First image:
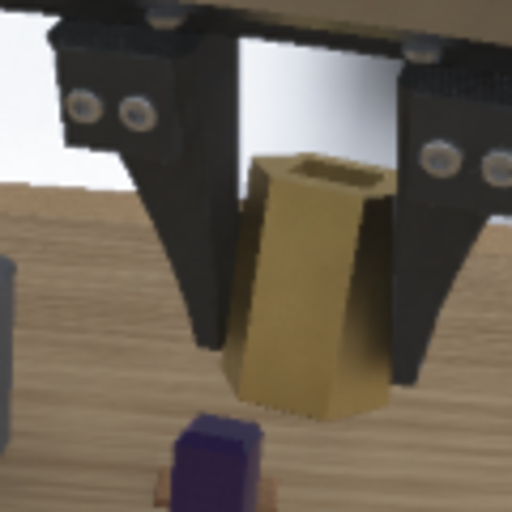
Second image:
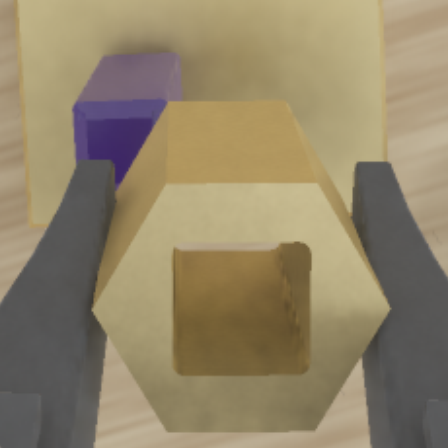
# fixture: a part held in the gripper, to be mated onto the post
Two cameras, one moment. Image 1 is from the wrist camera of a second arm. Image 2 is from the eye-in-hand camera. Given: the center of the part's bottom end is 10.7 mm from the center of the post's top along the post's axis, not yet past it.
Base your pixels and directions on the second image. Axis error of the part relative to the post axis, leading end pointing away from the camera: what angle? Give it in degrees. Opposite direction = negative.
1
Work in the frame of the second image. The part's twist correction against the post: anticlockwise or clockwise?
The twist correction is anticlockwise.
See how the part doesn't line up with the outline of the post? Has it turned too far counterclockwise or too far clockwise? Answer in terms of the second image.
clockwise
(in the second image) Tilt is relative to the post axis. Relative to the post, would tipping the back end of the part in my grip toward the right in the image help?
No
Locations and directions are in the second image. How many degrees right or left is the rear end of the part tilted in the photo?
3° right.
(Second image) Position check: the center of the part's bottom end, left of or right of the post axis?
Right
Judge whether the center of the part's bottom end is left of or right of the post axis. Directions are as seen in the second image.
Right
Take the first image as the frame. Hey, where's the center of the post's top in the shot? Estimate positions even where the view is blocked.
(220, 426)
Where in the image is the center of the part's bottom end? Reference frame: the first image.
(302, 387)
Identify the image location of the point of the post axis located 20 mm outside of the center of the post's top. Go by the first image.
(230, 312)
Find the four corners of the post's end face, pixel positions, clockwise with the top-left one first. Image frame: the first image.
(199, 410), (258, 420), (242, 442), (181, 431)
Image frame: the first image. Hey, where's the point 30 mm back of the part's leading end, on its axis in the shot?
(332, 208)
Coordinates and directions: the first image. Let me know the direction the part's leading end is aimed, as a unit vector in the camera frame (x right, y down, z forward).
[-0.17, 0.92, 0.36]
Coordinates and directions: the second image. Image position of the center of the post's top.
(121, 151)
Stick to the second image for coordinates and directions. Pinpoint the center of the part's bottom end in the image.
(226, 198)
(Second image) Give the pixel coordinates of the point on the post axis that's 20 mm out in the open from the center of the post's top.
(104, 196)
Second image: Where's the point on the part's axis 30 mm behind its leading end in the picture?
(238, 287)
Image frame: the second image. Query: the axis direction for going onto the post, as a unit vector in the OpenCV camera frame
[0.04, -0.12, 0.99]
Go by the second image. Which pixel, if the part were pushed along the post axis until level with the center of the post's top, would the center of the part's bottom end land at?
(227, 174)
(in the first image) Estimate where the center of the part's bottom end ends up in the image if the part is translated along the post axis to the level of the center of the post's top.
(295, 448)
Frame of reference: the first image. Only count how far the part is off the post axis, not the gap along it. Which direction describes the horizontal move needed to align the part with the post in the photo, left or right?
Left
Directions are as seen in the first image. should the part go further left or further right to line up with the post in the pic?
further left
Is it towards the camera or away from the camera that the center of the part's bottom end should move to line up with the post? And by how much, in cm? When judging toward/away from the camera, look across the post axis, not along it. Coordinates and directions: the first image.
Away, 0.6 cm
